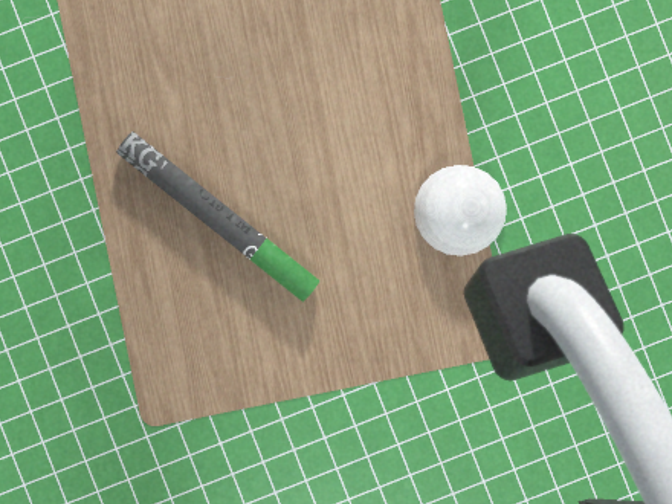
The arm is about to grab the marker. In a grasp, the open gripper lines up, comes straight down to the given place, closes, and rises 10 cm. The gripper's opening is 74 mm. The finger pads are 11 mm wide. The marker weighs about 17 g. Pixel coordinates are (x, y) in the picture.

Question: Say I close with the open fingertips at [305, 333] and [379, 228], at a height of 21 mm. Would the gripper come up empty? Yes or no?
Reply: Yes
